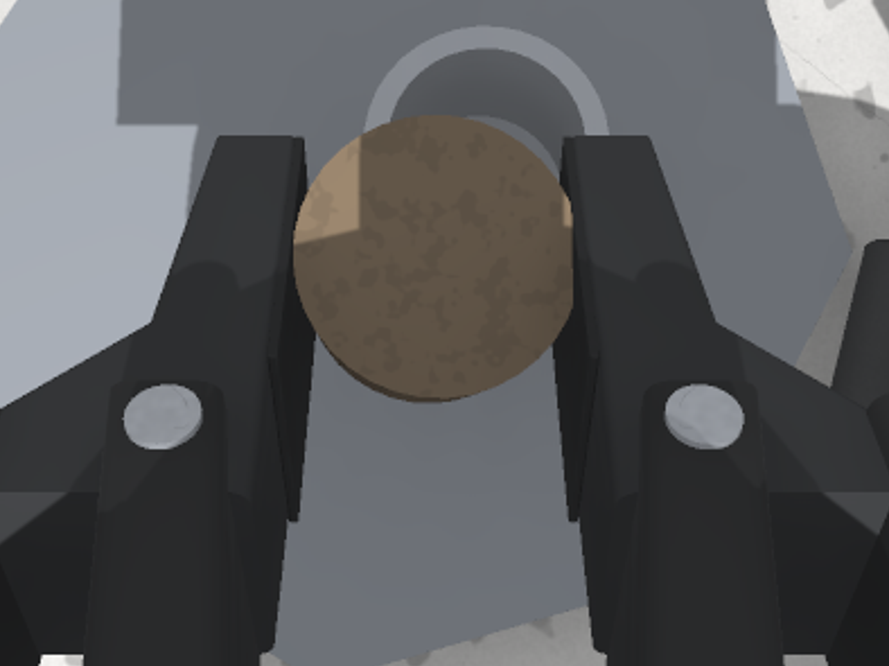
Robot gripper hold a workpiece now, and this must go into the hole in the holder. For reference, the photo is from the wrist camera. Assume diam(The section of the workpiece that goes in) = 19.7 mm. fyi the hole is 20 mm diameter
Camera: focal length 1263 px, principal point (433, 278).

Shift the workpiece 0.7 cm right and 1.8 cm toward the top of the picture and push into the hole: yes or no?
No. Swing the workpiece's top 4° left, pivoting on its bottom. Then make that move, and guide it straight in.
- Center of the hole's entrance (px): (486, 142)
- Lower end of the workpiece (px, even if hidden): (419, 304)
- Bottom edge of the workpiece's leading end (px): (419, 390)
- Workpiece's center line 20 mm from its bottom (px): (435, 260)
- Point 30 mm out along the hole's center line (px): (502, 32)
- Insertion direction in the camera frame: [0.00, 0.18, 0.98]
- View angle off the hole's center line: 17°
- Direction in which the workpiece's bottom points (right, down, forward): [-0.07, 0.18, 0.98]
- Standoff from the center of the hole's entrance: 1.1 cm
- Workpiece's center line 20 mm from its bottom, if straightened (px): (416, 262)
